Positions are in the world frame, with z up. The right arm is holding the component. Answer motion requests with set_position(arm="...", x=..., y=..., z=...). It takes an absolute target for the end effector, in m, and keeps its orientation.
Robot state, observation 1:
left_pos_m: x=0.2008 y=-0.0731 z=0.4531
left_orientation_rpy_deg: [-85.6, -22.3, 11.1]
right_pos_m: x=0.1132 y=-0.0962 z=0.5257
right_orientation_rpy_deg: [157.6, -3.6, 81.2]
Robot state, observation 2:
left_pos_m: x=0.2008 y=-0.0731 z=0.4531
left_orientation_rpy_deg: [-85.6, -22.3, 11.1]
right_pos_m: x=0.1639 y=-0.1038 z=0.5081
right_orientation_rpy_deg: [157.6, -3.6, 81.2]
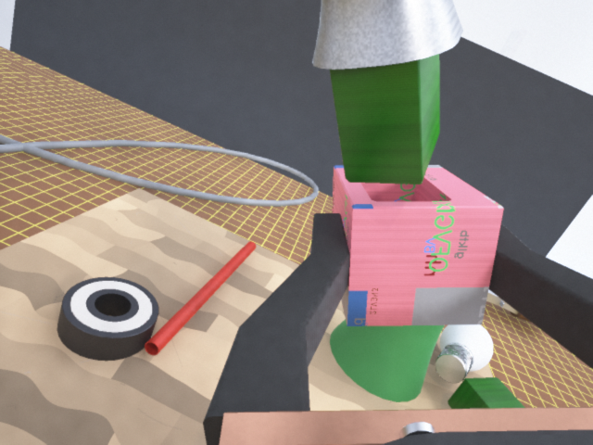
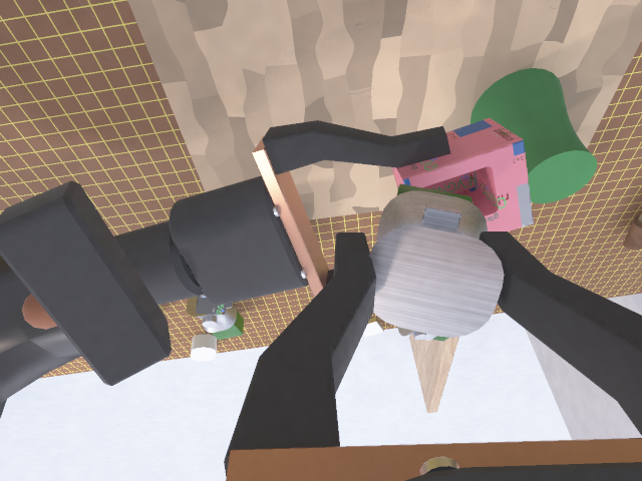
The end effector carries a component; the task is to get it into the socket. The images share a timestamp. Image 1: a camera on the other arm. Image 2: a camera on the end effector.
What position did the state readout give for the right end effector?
x=0.1639 y=-0.1038 z=0.5081
